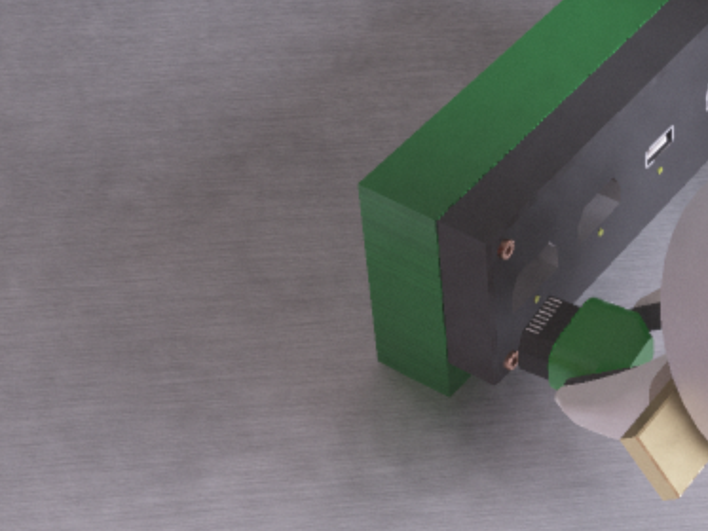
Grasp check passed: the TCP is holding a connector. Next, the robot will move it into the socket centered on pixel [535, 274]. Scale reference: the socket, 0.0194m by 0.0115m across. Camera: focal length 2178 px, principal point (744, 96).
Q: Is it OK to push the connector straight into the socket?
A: Not yet. Tilt the connector's back end 4 deg toward the bottom of the picture and 4 deg to the near side, pivoting on its tip. Shift the connector 11.6 mm toward the top of the picture and 10.9 mm to the far side. Then slide it straight in.
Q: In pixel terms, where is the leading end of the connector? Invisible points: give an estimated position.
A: (536, 327)
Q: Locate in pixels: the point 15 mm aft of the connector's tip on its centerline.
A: (590, 348)
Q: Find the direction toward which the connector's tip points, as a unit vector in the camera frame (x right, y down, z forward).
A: [-0.90, -0.30, 0.31]
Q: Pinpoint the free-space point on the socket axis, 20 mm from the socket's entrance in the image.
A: (601, 305)
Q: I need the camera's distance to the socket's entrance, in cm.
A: 55.0 cm
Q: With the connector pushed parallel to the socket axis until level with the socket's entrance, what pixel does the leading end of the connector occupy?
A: (497, 308)
